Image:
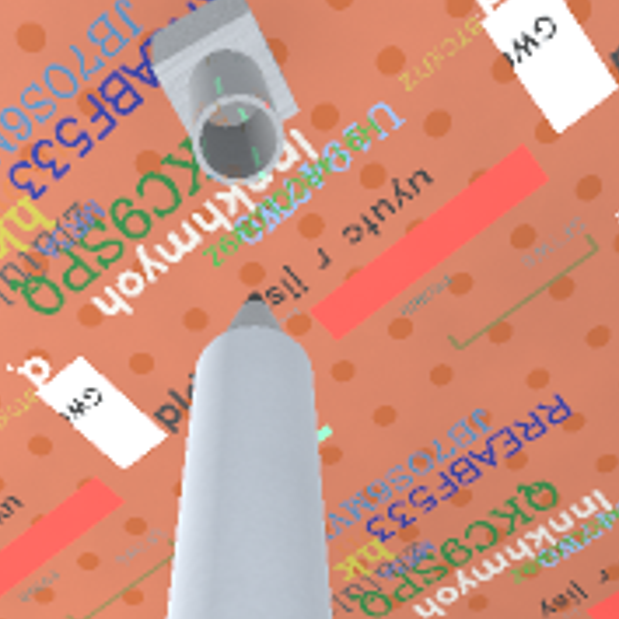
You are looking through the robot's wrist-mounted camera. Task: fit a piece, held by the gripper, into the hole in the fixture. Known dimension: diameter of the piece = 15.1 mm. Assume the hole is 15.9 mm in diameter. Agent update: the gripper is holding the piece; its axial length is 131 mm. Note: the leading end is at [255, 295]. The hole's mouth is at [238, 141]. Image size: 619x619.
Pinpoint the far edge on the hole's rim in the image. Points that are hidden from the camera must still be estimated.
[246, 177]

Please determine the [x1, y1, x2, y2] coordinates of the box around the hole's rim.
[200, 102, 277, 178]

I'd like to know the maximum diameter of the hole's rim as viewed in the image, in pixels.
78

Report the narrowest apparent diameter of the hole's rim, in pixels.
76

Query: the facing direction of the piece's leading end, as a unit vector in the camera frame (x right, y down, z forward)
[0.03, -0.53, 0.85]

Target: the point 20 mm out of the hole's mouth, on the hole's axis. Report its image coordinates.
[245, 172]

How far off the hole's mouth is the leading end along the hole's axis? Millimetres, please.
66.7 mm

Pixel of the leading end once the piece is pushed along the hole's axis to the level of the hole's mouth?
[228, 159]

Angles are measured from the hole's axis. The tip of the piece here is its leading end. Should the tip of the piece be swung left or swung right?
It should be swung left.

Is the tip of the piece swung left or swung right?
It's swung right.

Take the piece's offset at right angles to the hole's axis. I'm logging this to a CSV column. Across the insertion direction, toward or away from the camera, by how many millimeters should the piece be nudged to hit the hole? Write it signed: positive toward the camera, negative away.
3.3

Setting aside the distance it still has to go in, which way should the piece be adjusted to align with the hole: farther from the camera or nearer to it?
Nearer
